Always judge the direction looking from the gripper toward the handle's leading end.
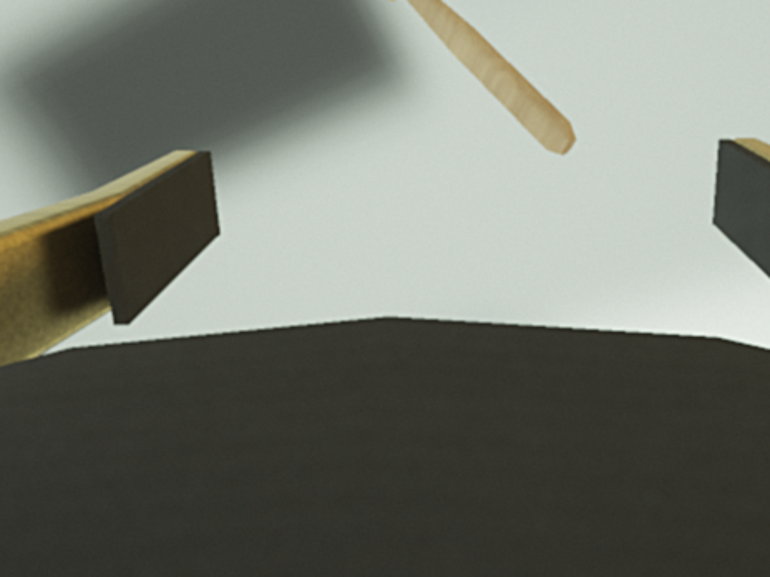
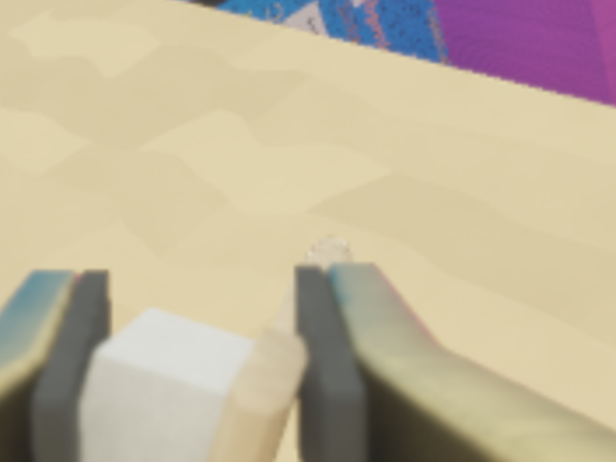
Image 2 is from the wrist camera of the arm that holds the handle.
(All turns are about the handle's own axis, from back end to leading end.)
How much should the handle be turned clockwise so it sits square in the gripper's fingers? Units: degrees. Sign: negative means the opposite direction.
-18
